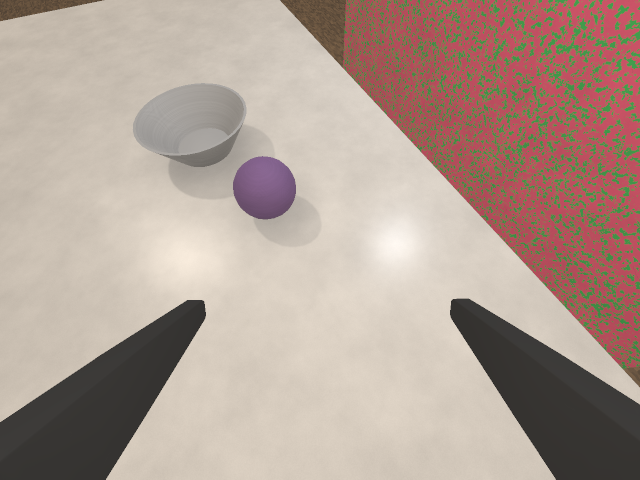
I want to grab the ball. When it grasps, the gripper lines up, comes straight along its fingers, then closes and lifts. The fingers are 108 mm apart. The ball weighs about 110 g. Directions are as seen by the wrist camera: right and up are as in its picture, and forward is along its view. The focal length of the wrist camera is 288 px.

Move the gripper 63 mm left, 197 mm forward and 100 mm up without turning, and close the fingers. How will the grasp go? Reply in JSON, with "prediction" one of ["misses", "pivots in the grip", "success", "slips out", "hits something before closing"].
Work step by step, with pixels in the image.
Open fingertips: (218, 178) and (314, 177)
Their height above the table: 44 mm
Way in: clear.
The fingers overlap it by 33 mm from their tips.
Width at the pads: 66 mm
Once gripped, the pads press on it about 15° from head-on.
Weight: about 110 g
Center of mass: (265, 188)
The pads can hold that.
Answer: {"prediction": "success"}
